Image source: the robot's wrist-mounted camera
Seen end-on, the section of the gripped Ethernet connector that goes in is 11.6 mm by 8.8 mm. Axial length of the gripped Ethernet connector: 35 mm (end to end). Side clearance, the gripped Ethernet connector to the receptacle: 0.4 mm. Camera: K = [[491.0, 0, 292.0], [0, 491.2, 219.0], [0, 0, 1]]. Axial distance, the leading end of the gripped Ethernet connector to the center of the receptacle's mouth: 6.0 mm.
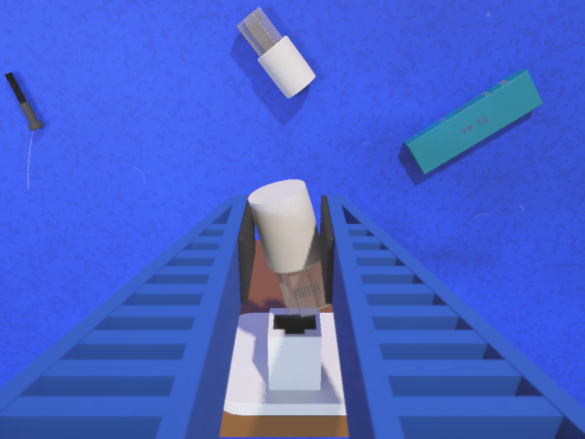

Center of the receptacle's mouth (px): (294, 321)
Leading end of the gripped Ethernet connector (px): (309, 304)
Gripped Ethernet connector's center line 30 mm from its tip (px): (281, 209)
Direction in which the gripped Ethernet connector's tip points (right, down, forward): [0.25, 0.89, 0.39]
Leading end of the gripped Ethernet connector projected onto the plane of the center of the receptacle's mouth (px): (309, 322)

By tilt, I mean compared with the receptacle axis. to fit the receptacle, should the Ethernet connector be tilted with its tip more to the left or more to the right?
left

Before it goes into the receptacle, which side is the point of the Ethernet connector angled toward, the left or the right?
It's angled toward the right.

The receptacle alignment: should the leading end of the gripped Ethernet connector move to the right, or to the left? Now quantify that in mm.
Left, 4.2 mm

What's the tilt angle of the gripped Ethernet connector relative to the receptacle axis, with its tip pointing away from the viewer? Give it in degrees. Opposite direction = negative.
1.2

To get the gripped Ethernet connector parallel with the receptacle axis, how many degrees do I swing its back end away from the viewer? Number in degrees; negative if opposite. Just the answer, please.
1.2
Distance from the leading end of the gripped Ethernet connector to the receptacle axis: 4.2 mm
